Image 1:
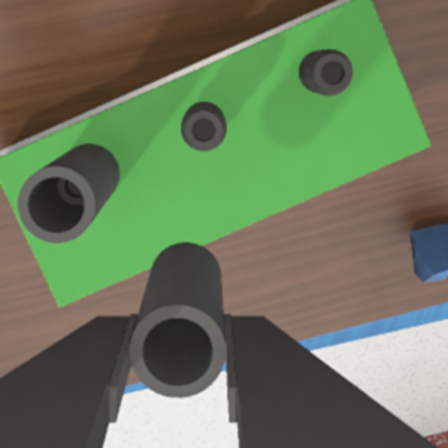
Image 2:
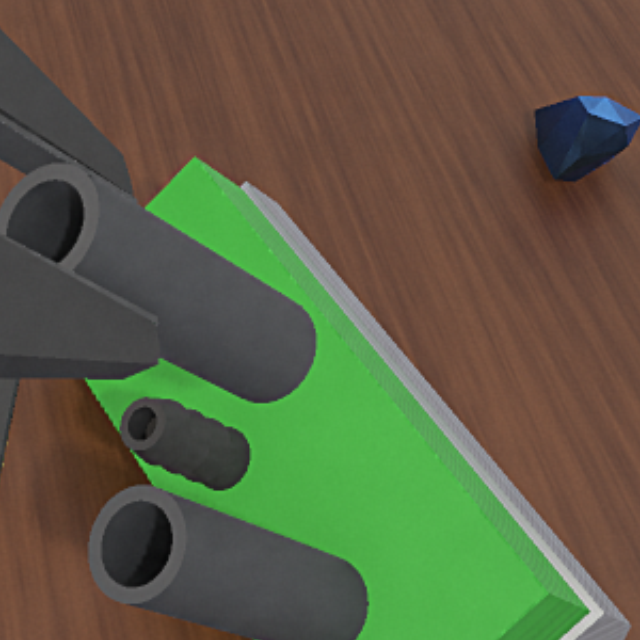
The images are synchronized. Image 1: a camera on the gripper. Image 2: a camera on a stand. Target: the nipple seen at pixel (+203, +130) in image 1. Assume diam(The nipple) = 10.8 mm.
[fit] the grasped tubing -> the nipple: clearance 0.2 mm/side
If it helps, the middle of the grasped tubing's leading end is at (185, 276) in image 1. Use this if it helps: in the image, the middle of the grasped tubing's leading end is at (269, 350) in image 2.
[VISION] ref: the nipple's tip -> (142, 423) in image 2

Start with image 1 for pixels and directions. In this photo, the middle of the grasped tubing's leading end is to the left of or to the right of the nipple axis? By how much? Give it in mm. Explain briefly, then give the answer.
Leading end at (185, 276), nipple at (203, 130)
Gap along the axis ≈ 13.9 mm
Pushed straight on, it lands at (187, 262)
Its miss has a component of 16.5 px to the left
Scale that way ≈ 4.42 px/mm
Offset = 16.5 / 4.42 = 3.7 mm
Answer: 3.7 mm left
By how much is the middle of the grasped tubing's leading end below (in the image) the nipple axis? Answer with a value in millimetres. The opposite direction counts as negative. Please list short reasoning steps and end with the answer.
Leading end at (185, 276), nipple at (203, 130)
Gap along the axis ≈ 13.9 mm
Pushed straight on, it lands at (187, 262)
Its miss has a component of 132.7 px toward the bottom of the picture
Scale that way ≈ 4.37 px/mm
Offset = 132.7 / 4.37 = 30.4 mm
Answer: 30.4
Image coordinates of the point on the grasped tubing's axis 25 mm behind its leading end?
(182, 308)
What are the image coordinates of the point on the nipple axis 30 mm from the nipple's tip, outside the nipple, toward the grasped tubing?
(202, 141)
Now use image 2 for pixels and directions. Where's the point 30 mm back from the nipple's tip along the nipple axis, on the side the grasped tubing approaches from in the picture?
(21, 371)
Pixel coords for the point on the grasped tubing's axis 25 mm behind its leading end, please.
(170, 295)
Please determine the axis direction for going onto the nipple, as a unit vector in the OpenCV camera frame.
[0.55, 0.34, 0.77]
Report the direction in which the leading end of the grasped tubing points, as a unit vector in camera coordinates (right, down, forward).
[0.55, 0.34, 0.77]
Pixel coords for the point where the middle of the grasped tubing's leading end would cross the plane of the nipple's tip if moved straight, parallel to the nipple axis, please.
(316, 376)
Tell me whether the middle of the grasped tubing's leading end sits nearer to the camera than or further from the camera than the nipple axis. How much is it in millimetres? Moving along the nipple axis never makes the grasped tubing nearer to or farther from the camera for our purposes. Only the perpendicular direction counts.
25.0 mm nearer
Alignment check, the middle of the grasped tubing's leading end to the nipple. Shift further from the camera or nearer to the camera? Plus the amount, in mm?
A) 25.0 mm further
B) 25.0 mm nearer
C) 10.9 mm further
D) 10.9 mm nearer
A
